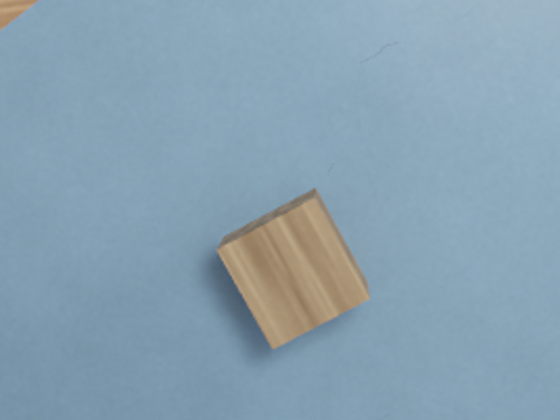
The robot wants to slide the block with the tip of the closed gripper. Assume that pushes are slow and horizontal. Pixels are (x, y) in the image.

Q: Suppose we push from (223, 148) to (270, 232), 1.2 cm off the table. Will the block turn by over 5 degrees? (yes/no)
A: no
